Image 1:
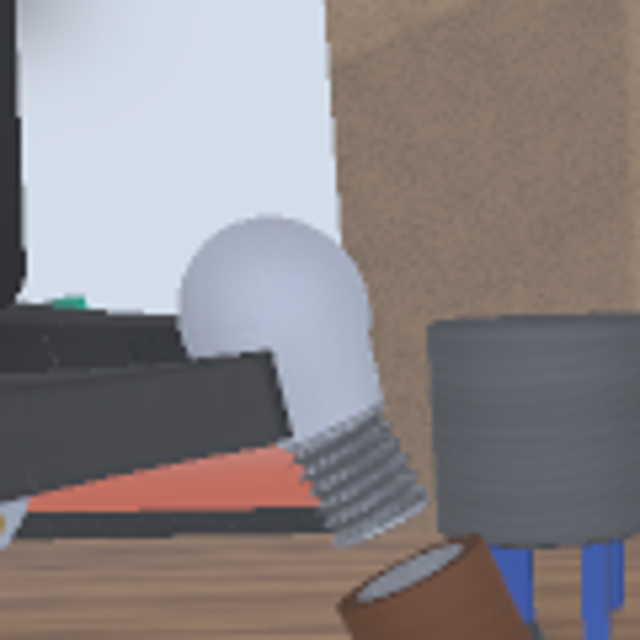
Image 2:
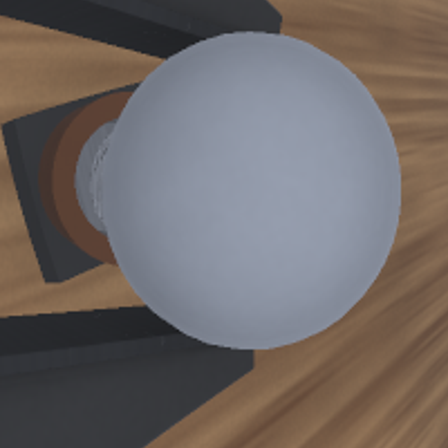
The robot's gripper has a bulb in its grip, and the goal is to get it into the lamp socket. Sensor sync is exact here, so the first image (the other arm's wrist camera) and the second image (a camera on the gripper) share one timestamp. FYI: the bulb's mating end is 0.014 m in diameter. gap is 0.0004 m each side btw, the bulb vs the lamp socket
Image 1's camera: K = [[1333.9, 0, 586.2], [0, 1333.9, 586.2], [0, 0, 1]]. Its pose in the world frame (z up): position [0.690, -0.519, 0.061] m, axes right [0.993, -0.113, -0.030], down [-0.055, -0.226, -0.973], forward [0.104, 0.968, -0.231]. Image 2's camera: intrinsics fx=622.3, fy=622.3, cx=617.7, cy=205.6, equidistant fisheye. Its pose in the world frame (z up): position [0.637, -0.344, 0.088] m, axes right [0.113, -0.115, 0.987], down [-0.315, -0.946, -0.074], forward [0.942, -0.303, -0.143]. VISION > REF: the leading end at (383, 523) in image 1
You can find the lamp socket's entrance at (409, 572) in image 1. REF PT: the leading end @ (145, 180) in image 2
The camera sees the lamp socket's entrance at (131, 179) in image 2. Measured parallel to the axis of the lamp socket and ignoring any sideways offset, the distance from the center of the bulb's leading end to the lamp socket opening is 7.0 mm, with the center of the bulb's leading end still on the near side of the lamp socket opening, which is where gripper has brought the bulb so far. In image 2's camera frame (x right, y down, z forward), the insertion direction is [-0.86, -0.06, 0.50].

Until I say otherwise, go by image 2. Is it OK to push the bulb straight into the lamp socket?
Yes. It's lined up and straight, so push it straight in.
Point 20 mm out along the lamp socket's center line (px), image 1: (336, 430)
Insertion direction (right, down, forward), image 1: [0.42, 0.87, 0.25]
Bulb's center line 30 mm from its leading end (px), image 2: (259, 191)
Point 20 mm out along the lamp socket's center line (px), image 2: (183, 183)
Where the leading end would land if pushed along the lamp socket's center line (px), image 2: (130, 179)
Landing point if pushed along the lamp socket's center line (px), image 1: (408, 572)
